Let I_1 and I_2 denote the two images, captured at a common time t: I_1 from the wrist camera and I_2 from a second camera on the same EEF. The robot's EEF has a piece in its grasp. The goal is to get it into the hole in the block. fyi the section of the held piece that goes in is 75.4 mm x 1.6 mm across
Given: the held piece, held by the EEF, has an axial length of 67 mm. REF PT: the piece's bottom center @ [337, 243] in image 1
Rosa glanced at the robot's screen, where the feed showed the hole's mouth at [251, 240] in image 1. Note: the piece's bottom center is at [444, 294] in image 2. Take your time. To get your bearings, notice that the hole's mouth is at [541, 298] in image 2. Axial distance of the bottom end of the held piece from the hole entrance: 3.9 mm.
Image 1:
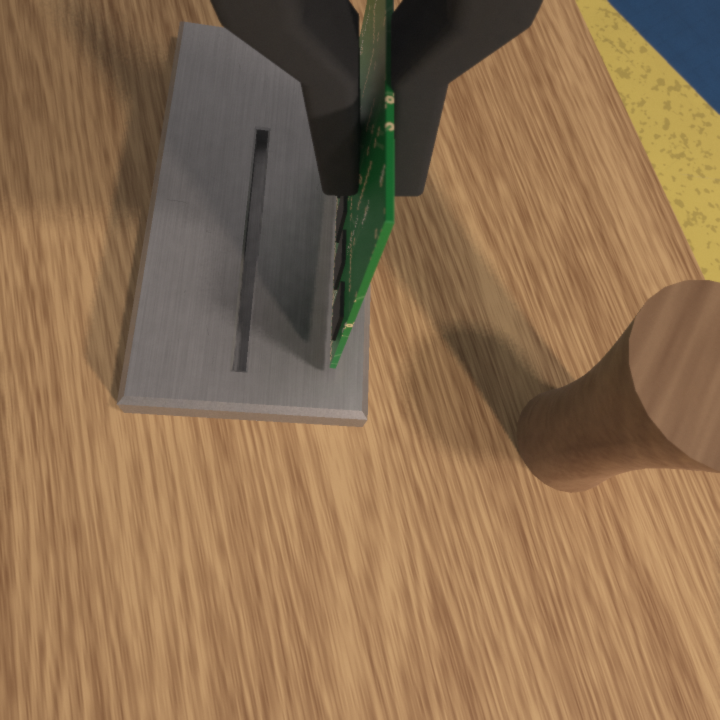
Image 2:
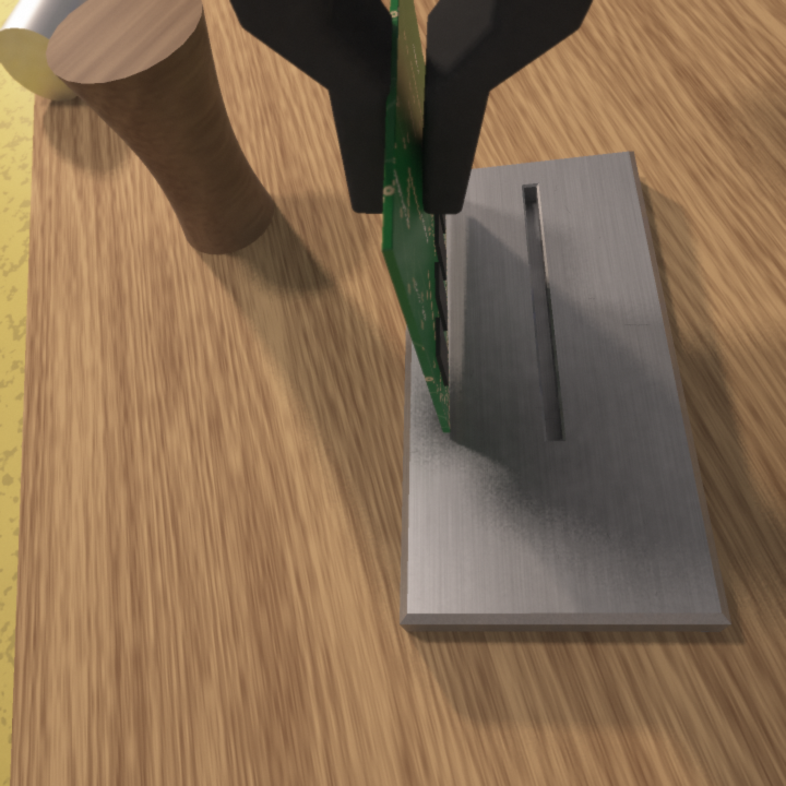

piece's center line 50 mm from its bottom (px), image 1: [372, 112]
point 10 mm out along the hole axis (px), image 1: [251, 221]
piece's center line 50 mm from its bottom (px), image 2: [410, 142]
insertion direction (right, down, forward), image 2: [0.17, 0.47, 0.87]
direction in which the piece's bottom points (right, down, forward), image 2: [0.20, 0.43, 0.88]
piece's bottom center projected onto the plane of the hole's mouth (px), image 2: [446, 304]
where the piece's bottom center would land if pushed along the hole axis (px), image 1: [335, 250]

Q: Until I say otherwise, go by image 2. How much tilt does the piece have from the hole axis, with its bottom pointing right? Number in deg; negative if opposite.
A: 1.4

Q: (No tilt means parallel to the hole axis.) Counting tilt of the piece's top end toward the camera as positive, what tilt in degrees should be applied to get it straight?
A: -2.2°

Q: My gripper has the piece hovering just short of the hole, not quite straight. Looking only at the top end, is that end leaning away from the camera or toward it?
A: Toward the camera.

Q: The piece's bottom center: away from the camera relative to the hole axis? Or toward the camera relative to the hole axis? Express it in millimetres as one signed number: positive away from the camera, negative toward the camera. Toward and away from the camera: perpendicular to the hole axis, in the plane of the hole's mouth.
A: 1

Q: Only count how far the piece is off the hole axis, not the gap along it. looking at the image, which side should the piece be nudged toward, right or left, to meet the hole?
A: right

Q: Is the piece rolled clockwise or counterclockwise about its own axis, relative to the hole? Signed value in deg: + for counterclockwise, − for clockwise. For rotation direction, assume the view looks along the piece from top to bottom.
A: 0.0

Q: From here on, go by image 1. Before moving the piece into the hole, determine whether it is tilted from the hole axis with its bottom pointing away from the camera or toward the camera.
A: toward

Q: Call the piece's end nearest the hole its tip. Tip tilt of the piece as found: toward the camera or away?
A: As found, the tip is tilted 2.3° toward the camera.
